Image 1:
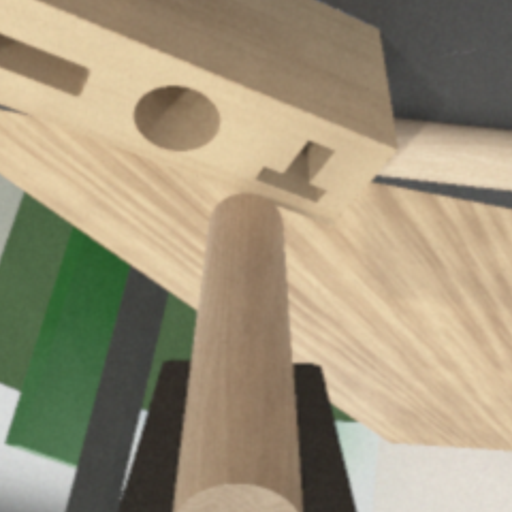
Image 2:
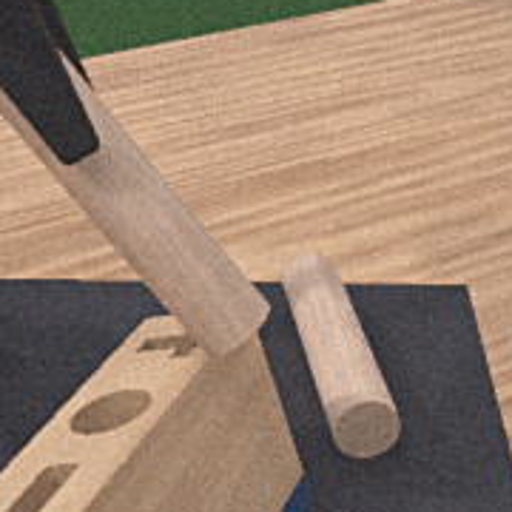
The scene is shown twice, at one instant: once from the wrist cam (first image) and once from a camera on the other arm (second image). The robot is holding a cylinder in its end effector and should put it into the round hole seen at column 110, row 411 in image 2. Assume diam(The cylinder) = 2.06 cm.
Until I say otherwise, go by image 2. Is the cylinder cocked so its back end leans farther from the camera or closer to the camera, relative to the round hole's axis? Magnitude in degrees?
farther, 3.7°
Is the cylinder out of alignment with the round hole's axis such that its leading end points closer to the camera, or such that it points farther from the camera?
closer
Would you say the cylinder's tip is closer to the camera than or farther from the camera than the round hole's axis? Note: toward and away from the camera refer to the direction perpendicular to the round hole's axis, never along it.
farther
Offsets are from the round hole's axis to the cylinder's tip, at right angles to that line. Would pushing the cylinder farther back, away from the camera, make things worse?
Yes
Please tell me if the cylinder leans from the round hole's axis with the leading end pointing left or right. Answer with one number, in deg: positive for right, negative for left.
+20.3
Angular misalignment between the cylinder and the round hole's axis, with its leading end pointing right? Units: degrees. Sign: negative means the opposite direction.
+20.3
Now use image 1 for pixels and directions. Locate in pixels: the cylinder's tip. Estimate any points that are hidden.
[246, 226]
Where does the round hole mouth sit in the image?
[177, 119]
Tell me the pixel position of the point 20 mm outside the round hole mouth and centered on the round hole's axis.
[168, 177]
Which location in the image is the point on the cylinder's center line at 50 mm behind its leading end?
[242, 337]
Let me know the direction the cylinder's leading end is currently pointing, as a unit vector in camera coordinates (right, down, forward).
[0.00, -0.38, 0.92]
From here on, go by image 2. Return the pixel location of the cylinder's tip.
[237, 329]
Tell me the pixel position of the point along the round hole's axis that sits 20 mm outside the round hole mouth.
[83, 339]
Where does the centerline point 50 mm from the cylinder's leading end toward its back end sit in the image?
[112, 180]
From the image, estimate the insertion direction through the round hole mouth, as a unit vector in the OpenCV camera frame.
[0.30, 0.89, 0.33]
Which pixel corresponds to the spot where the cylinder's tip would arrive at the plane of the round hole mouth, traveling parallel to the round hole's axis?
[242, 342]
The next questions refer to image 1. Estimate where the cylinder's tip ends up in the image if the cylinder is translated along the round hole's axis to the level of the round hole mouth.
[246, 216]
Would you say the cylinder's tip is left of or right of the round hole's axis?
right
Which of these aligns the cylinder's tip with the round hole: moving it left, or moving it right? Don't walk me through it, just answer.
left
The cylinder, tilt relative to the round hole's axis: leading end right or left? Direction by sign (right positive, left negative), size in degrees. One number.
+0.8
